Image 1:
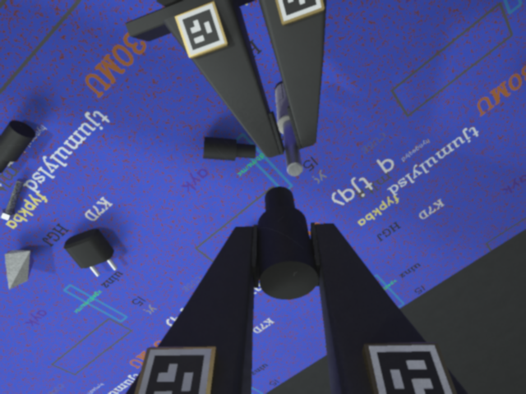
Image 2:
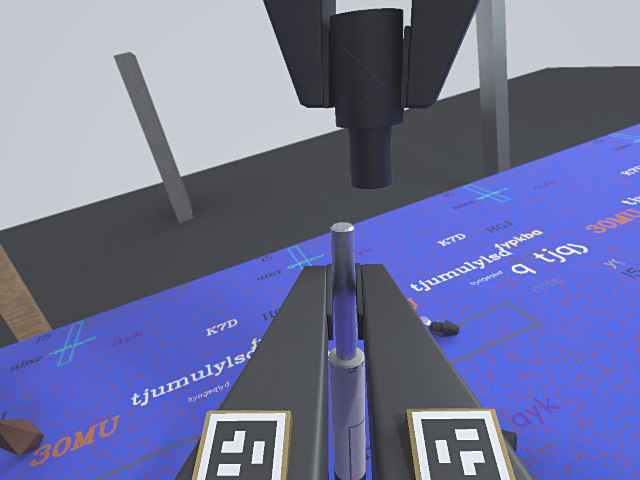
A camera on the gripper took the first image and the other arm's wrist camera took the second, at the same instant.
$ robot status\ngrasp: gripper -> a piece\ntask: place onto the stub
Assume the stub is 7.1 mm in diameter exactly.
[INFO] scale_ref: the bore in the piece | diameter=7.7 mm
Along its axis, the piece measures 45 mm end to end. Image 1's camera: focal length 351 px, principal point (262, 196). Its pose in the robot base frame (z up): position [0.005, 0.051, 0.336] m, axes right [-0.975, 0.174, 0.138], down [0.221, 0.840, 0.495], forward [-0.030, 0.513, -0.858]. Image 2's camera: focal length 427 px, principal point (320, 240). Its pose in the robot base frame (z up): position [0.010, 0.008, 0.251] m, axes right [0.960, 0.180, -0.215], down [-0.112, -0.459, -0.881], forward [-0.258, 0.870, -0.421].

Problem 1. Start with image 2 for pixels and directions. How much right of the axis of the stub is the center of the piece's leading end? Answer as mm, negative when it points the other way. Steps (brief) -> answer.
Leading end at (371, 183), stub at (342, 225)
Gap along the axis ≈ 11.5 mm
Pushed straight on, it lands at (371, 220)
Its miss has a component of 29.4 px right
Scale that way ≈ 3.29 px/mm
Offset = 29.4 / 3.29 = 8.9 mm
Final answer: +8.9

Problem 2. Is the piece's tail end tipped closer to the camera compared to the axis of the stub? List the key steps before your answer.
If it were straight, the piece would be seen about 74° from end-on
It's seen about 76° from end-on
Its tail end leans 76 - 74 = 2° farther from the camera, so its leading end points closer to the camera
Final answer: No

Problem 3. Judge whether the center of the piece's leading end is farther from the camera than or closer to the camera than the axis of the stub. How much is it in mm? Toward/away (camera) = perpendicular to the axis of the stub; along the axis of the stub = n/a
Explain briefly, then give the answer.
Image 2: leading end at (371, 183), stub at (342, 225)
Image 1: leading end at (278, 197), stub at (295, 170)
Let g be the gap along the axis, d the offset away from image 2's camera, and s the offset to the right in image 2
s ≈ 8.9 mm
In image 2 it looks 12.2 mm out along the axis: 0.93 g + 0.37 d - 0.01 s = 12.2
In image 1 it looks 10.6 mm out along the axis: 0.52 g + 0.85 d + 0.1 s = 10.6
Solving: g = 11.5 mm, d = 4.4 mm
Final answer: 4.4 mm farther

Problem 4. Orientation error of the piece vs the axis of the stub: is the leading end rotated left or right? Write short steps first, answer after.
Leading end at (371, 183)
30 mm back along its center line: (368, 76)
If it were straight, that would be at (371, 76)
The difference has a component of 3.1 px left
At about 3.71 px/mm, that's 3.1 / 3.71 = 0.8 mm
Its tail end leans asin(0.8 / 30) = 2° that way, so its leading end points right
Final answer: Right
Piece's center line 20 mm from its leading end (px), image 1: (282, 229)
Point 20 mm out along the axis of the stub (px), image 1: (298, 196)
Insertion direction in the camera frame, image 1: [0.00, -0.58, 0.81]
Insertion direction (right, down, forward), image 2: [0.05, 0.92, 0.39]
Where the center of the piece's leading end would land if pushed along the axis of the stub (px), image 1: (278, 183)
